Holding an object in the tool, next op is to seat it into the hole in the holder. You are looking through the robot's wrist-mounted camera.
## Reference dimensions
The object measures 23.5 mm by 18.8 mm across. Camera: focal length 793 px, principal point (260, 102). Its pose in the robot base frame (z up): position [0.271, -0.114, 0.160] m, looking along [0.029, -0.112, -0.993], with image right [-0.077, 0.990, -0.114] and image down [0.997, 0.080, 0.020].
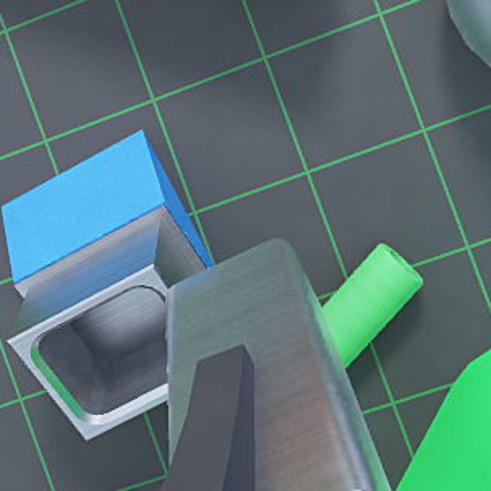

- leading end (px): (245, 305)
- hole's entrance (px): (118, 357)
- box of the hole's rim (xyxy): [28, 284, 206, 425]
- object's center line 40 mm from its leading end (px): (279, 473)
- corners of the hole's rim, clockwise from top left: (28, 347), (148, 284), (206, 367), (90, 425)
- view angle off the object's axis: 31.2 degrees
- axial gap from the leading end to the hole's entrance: 0.3 cm
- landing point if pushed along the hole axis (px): (244, 297)
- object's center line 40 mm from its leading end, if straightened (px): (256, 485)
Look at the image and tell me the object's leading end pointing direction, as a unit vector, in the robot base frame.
[-0.24, -0.26, -0.94]
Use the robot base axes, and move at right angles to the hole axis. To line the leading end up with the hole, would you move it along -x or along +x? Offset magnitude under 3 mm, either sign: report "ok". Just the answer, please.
+x
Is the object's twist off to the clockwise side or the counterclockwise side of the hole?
clockwise
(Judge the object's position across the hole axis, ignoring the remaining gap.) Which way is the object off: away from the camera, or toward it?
toward
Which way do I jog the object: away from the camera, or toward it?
away
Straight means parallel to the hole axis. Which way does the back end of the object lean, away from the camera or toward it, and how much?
Toward the camera, 2.6 degrees.
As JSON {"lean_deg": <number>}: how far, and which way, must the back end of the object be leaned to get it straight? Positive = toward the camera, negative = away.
{"lean_deg": -2.6}
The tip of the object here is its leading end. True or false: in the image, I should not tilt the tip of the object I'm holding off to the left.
True
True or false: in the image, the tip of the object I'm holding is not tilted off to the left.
False
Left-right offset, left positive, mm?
-21 mm
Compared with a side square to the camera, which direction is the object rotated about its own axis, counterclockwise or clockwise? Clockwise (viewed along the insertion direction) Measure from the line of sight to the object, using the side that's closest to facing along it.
counterclockwise
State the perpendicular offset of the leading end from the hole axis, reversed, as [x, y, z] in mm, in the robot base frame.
[13.2, -21.7, 0.3]
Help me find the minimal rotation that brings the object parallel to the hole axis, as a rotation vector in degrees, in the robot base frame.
[4, 2, -2]
